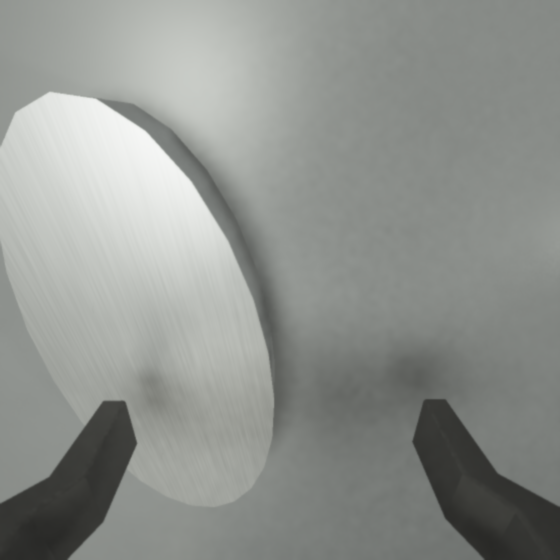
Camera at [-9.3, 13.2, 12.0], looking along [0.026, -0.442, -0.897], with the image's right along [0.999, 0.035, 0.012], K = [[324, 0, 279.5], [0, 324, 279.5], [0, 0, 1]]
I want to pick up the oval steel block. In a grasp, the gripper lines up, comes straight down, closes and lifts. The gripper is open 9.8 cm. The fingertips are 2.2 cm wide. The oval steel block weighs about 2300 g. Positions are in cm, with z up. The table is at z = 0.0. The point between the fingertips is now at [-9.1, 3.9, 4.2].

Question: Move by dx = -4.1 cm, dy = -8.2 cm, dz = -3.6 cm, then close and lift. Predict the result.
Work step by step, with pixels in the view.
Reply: Open fingertips: [108, 472] and [286, 470]
Their height above the table: 0.6 cm
Way in: clear.
The fingers overlap it by 1.9 cm from their tips.
They meet a corner or a slope.
That's too steep for friction to hold.
Answer: It slips out as the fingers close.
